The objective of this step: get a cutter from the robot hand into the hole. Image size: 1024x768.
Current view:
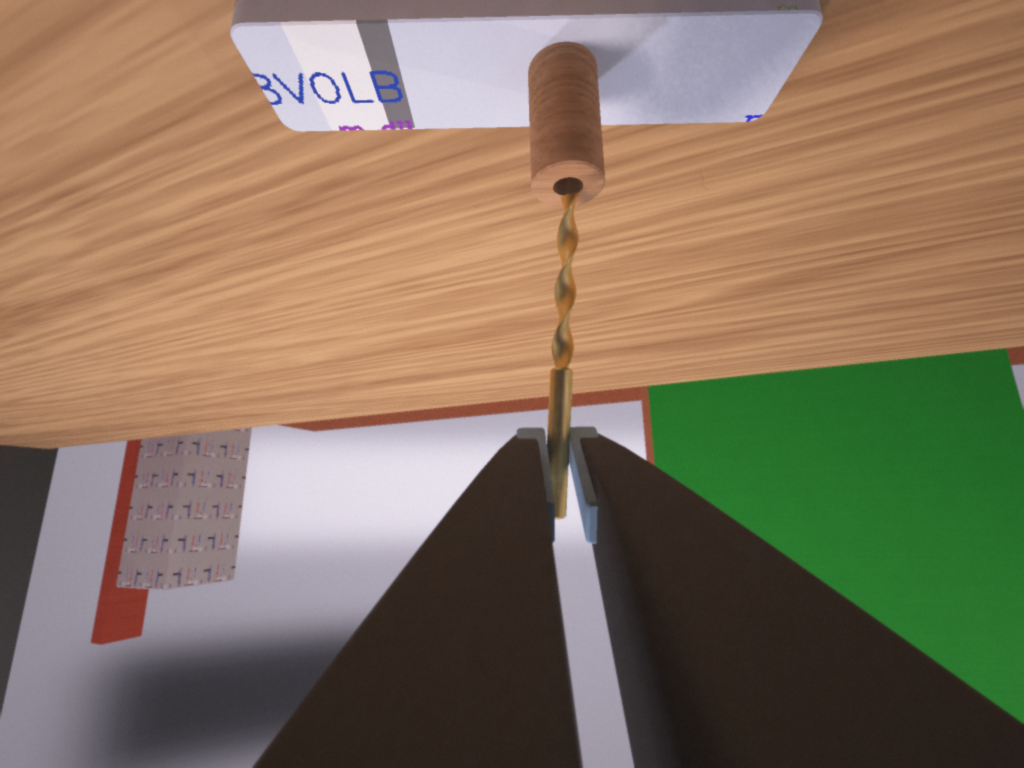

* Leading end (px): [569, 196]
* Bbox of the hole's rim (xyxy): [552, 177, 583, 195]
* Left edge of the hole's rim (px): [552, 188]
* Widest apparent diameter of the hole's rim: 31 px
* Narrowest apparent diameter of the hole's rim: 18 px
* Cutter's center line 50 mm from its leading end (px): [558, 441]
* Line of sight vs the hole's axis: 55°
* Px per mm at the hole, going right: 5.0
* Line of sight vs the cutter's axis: 65°
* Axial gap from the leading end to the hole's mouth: 1.4 mm
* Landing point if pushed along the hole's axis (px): [569, 190]
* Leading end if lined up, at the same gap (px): [568, 192]
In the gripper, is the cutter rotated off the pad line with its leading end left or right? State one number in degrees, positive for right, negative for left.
4
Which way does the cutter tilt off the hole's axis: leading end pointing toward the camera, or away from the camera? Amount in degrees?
Toward, 9°
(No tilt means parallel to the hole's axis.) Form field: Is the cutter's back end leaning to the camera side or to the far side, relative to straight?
The back end leans 9° to the far side.
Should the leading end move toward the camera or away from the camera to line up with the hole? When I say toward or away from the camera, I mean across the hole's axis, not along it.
Toward
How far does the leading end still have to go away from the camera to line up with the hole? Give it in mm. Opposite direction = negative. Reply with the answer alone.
-1.2
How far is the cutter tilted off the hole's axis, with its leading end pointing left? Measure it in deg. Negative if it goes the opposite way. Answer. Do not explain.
-5
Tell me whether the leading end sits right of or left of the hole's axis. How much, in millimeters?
Right, 0.3 mm
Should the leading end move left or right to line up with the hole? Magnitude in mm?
Left, 0.3 mm
